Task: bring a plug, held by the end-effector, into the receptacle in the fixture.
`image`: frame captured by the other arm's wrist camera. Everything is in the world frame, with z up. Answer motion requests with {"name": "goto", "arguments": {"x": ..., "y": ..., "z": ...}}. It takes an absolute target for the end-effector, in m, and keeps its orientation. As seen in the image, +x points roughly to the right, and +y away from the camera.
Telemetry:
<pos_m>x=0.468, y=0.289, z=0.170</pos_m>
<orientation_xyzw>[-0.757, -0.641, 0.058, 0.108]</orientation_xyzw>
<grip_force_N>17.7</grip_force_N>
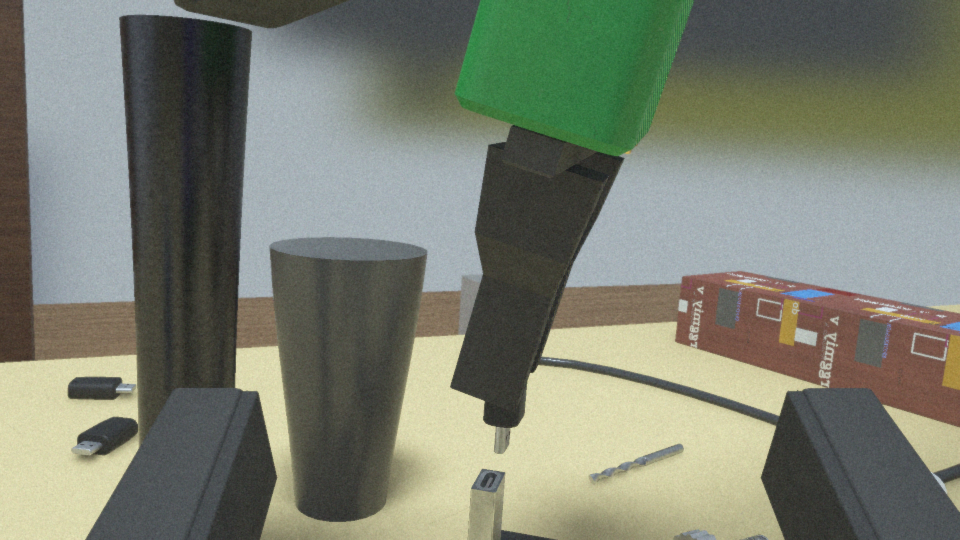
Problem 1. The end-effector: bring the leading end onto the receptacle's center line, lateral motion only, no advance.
{"name": "goto", "arguments": {"x": 0.466, "y": 0.290, "z": 0.170}}
